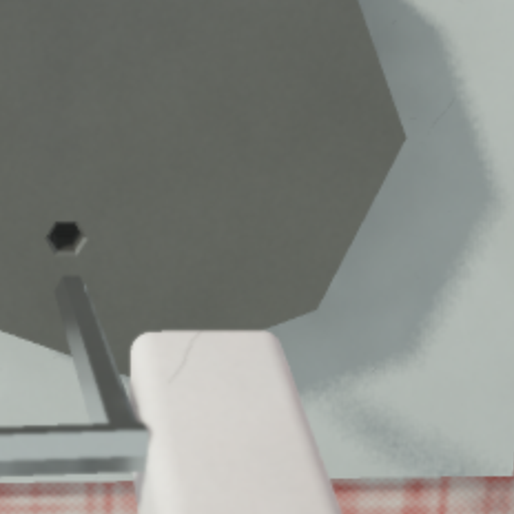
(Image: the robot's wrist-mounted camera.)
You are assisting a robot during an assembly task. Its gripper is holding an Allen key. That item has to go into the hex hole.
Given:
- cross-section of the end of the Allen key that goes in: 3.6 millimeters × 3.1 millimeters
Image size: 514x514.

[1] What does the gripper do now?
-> Tilt the Allen key's back end 3.4° left and 11.3° away from the camera, pivoting on its tip. Move the Allen key 1 mm away from the camera. Then slide it straight in.
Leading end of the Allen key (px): (71, 290)
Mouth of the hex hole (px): (66, 238)
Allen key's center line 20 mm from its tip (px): (88, 344)
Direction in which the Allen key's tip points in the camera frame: [-0.07, -0.13, 0.99]
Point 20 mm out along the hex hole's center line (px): (72, 318)
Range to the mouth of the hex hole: 16.6 cm
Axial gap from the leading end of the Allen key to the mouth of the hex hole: 15 mm
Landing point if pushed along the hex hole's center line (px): (66, 232)
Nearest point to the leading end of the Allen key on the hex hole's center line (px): (70, 296)
